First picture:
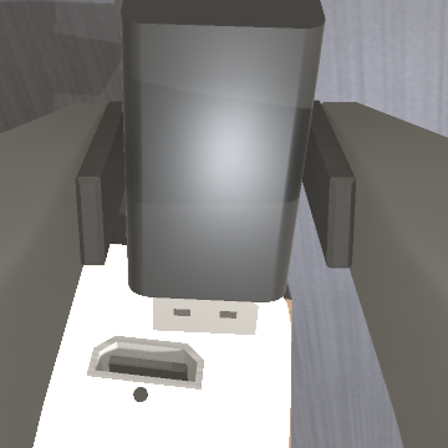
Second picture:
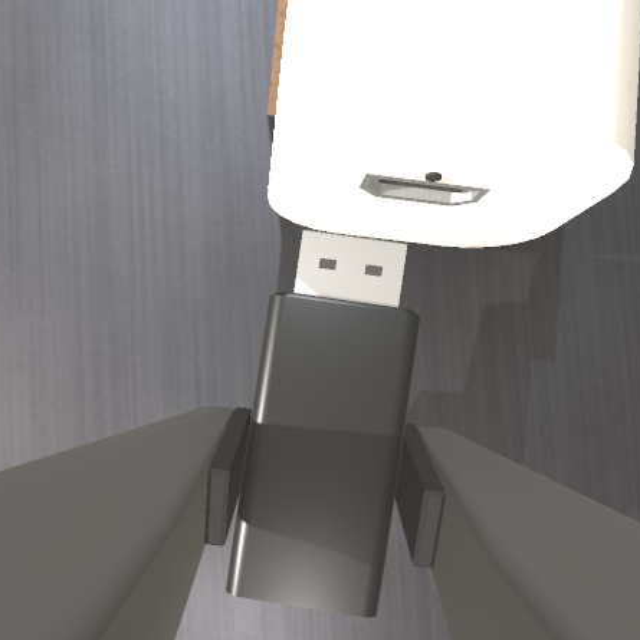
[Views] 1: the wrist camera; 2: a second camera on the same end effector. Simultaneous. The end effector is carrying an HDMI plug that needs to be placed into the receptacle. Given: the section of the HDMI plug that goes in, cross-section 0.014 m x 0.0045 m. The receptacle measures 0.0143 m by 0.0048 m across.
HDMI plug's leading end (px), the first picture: x=203, y=320
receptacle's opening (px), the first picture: x=147, y=360
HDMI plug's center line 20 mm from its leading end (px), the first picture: x=209, y=215
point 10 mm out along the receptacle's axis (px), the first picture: x=142, y=318
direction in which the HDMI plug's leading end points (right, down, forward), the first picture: [-0.01, 0.84, 0.54]
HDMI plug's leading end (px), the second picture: x=353, y=240
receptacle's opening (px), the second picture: x=420, y=191
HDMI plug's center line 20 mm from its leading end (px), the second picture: x=332, y=384
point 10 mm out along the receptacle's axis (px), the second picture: x=414, y=264
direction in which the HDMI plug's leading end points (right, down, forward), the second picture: [0.15, -0.99, 0.01]
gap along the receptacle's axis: 6.6 mm
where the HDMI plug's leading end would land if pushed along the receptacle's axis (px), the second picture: x=358, y=193
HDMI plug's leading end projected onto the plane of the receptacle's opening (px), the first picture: x=204, y=347
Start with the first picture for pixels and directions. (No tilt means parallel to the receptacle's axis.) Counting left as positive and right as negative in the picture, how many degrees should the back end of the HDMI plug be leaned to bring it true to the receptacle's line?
3.3°
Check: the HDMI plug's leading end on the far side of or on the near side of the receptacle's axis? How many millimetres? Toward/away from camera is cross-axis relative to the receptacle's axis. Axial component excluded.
1.4 mm to the far side
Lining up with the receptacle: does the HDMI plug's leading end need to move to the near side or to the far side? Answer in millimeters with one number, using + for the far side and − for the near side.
-1.4
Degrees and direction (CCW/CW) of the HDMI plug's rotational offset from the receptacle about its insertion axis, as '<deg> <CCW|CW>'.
5.8 CCW
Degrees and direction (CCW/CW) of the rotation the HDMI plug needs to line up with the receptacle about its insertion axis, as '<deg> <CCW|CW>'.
5.8 CW
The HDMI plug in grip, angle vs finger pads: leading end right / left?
left
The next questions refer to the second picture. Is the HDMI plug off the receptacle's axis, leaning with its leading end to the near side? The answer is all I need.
yes
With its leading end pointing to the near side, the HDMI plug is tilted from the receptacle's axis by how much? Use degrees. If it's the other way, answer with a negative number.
3.2
